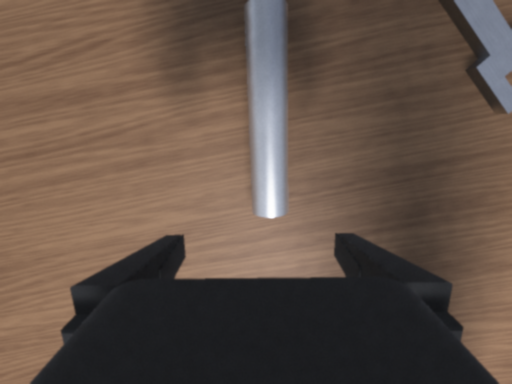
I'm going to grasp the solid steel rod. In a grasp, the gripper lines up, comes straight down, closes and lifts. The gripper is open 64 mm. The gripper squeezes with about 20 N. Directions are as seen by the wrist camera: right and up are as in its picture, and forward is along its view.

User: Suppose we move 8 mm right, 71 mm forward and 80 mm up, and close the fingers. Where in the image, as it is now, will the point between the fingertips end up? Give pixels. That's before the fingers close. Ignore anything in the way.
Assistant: (269, 109)

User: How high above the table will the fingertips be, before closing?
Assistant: 11 mm

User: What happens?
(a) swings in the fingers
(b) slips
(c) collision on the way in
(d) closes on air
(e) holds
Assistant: e
